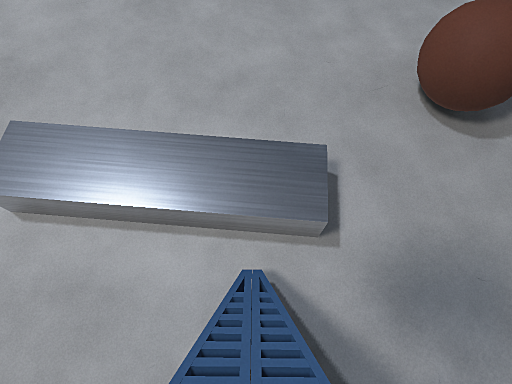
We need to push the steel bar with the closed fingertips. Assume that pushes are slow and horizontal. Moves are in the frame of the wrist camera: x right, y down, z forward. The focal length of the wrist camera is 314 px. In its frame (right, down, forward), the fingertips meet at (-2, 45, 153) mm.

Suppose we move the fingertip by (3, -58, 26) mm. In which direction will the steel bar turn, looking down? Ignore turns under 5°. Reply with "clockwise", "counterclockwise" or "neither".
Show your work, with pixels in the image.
The push goes from (251, 284) to (257, 169).
In the image, it goes mostly up.
The center of mass is at (164, 179).
The push's line passes right of the center of mass.
Pushing up, right of the center of mass, turns it counterclockwise.
Answer: counterclockwise
